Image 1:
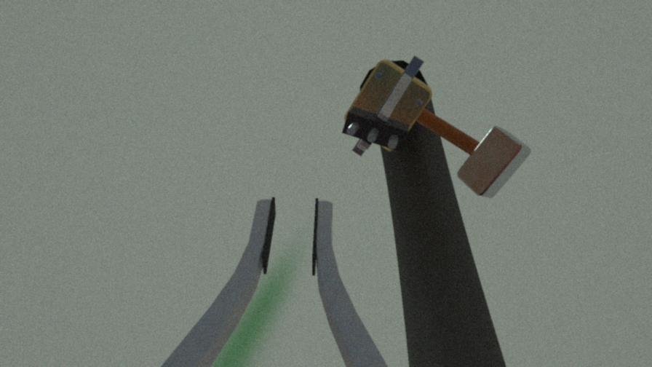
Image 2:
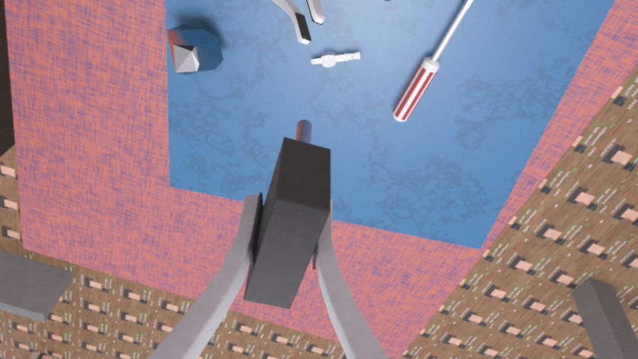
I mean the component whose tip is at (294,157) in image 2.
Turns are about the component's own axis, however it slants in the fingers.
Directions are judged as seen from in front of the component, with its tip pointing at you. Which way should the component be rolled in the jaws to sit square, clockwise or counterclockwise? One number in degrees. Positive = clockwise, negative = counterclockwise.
16

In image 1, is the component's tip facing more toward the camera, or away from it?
toward
